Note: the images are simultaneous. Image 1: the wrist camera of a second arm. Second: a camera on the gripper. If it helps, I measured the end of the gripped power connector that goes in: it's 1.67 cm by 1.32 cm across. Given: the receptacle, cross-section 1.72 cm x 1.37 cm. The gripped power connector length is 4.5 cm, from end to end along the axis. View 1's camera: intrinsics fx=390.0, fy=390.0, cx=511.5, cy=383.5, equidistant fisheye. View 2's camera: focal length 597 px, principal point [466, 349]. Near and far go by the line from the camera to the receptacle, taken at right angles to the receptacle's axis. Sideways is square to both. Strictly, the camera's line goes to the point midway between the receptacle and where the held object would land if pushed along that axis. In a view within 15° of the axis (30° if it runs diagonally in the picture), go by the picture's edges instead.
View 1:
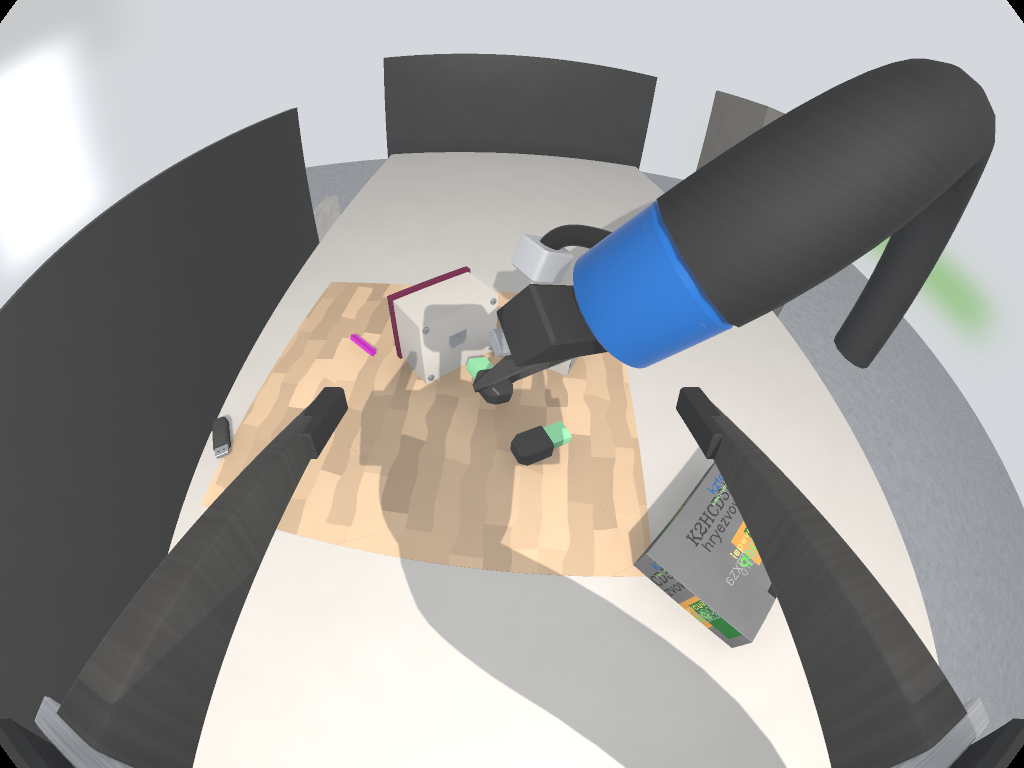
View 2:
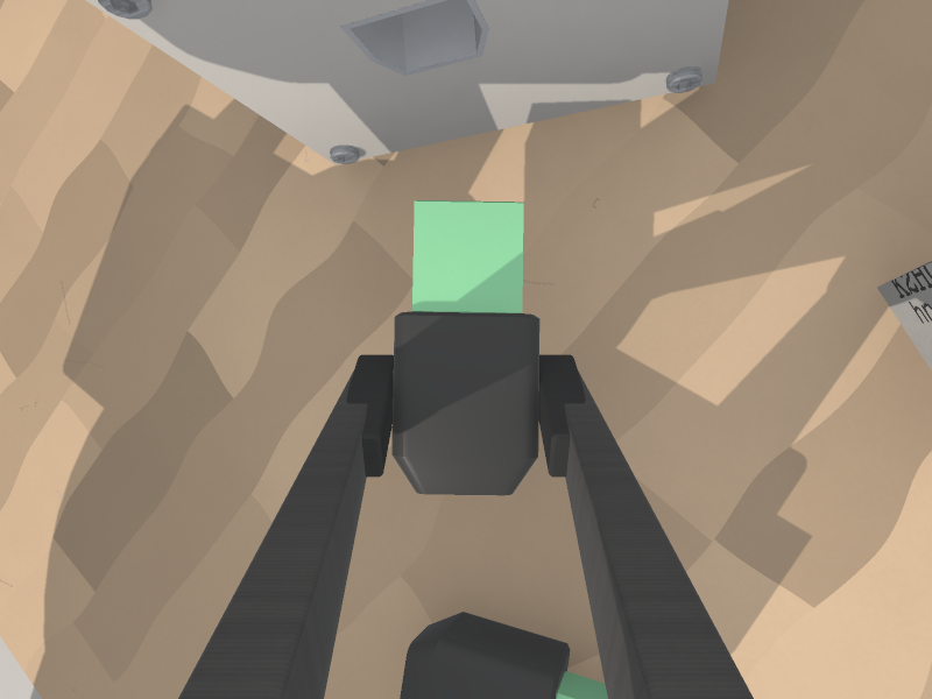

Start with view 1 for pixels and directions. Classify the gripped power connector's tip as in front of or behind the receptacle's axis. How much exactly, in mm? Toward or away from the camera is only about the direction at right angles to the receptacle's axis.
Behind, 11.0 mm
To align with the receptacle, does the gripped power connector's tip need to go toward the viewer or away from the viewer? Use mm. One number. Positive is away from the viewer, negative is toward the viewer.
-11.0
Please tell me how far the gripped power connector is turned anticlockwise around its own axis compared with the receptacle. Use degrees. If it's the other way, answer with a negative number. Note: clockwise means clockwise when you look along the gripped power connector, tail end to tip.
-19
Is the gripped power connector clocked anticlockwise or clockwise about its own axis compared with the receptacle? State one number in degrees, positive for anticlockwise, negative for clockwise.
-19
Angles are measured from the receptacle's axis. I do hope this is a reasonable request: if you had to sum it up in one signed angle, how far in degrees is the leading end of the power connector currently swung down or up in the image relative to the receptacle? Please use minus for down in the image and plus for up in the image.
+5°
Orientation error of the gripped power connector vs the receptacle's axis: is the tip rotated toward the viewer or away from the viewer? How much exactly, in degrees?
Away, 2°
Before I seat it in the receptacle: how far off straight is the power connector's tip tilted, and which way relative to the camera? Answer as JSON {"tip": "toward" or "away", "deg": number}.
{"tip": "away", "deg": 2}
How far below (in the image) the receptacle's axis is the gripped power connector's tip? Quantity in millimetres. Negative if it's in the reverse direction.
5.3
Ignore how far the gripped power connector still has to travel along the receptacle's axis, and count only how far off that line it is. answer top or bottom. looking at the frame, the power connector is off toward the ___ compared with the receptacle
bottom
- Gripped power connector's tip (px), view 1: [474, 363]
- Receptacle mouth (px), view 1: [458, 339]
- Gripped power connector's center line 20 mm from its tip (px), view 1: [487, 378]
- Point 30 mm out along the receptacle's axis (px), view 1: [478, 358]
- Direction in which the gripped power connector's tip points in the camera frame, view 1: [-0.57, -0.63, 0.53]
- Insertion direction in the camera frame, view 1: [-0.64, -0.59, 0.49]
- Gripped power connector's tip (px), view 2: [468, 212]
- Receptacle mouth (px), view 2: [424, 39]
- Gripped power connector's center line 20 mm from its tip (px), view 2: [466, 333]
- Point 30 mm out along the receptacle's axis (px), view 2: [437, 237]
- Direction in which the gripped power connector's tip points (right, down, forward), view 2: [0.02, -1.00, 0.04]
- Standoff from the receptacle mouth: 23.2 mm
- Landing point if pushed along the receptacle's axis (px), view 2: [458, 77]
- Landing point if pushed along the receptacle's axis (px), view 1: [459, 349]
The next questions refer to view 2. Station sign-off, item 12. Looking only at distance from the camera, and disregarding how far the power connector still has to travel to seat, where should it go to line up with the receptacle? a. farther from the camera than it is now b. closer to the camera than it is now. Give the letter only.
b
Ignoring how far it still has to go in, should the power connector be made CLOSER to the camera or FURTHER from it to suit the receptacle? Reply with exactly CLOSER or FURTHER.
CLOSER
